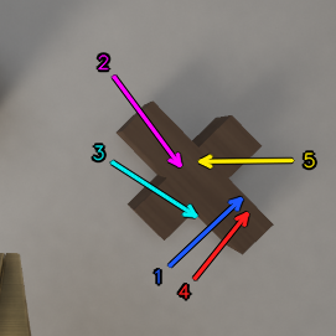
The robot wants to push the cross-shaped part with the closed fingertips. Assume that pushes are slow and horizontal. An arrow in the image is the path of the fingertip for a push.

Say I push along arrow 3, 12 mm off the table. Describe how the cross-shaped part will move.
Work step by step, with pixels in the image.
The push goes from [112, 162] to [195, 215].
In the image, it goes mostly right.
The center of mass is at [191, 176].
The push's line passes below the center of mass.
Pushing right, below the center of mass, turns it counterclockwise.
Answer: It slides, and turns counterclockwise by about 45° (seen from above).
